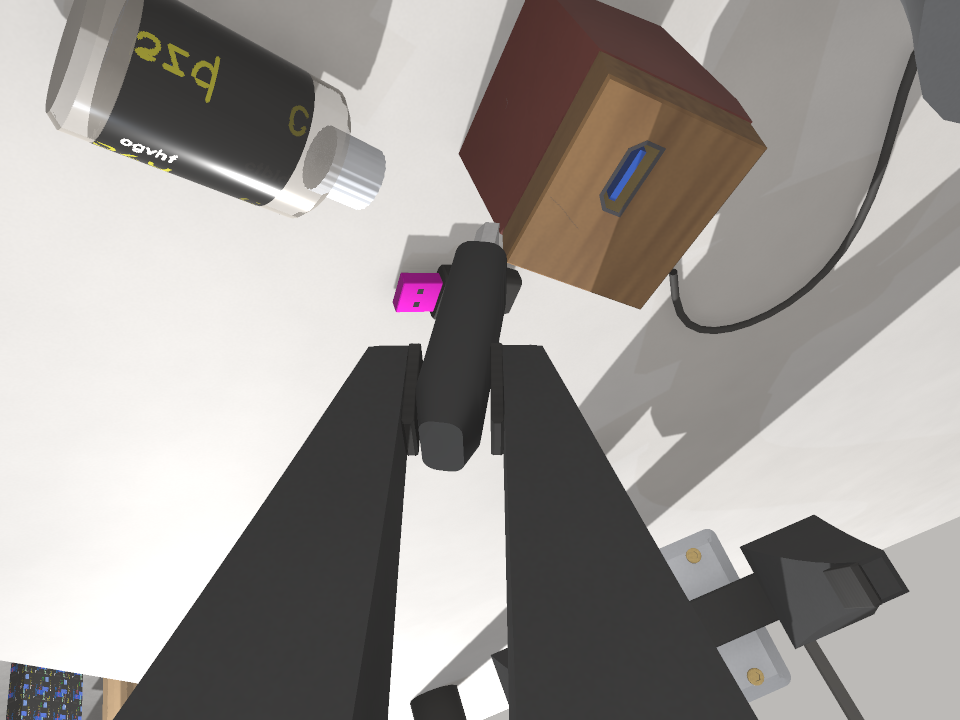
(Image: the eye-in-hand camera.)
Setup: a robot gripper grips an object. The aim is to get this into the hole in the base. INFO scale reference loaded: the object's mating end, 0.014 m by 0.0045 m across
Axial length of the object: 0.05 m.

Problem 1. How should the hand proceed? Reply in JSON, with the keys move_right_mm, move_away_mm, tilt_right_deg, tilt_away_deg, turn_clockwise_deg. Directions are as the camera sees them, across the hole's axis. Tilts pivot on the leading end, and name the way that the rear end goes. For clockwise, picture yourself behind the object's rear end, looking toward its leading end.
{"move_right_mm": 29.2, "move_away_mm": -8.6, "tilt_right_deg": 9, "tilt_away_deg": 2, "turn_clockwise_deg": 24}
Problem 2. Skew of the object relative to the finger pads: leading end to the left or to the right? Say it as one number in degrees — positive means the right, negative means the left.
8.2
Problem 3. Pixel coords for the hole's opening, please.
[627, 178]
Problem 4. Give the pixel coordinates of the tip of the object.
[488, 250]
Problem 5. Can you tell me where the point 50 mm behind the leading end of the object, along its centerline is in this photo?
[442, 445]
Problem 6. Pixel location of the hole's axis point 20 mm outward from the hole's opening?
[648, 238]
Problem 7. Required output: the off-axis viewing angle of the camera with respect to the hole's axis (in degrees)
31.5 degrees
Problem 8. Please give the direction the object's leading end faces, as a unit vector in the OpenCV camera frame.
[0.14, -0.70, 0.70]
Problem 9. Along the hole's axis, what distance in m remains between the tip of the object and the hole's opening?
0.002 m
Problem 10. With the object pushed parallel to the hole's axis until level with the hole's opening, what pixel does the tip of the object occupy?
[488, 244]
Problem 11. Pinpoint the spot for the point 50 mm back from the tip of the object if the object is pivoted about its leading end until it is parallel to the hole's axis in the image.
[494, 446]
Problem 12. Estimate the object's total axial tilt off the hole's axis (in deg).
8.9 degrees
